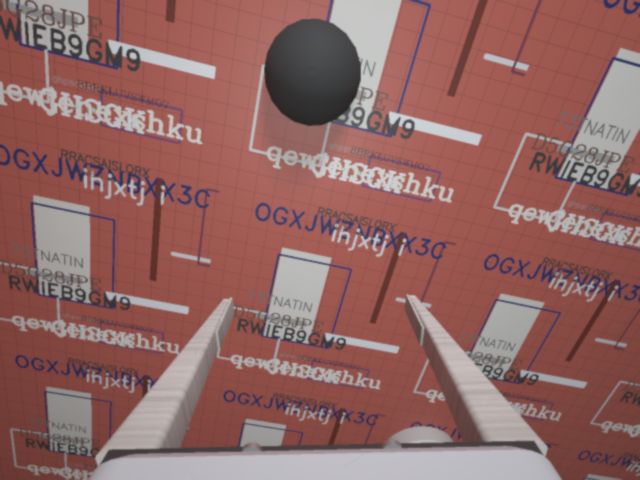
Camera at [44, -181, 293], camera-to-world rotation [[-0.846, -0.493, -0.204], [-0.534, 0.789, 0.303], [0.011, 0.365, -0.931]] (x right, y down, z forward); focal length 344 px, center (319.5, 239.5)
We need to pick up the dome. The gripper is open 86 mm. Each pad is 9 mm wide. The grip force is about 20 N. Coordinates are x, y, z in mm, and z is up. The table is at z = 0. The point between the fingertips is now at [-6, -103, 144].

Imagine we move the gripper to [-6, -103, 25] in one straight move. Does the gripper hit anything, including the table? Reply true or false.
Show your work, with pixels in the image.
Path of the gripper's tip: [319, 303] to [318, 226]
Height above the table: 144 mm to 25 mm
Nothing is in the way.
Answer: false

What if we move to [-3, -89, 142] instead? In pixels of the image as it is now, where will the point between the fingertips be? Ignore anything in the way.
[298, 318]

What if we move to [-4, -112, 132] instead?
[325, 277]

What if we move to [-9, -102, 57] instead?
[320, 243]

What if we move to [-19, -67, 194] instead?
[299, 449]

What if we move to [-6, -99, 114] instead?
[314, 282]

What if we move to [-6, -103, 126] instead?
[319, 286]

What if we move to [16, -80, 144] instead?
[257, 316]

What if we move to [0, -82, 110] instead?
[291, 294]
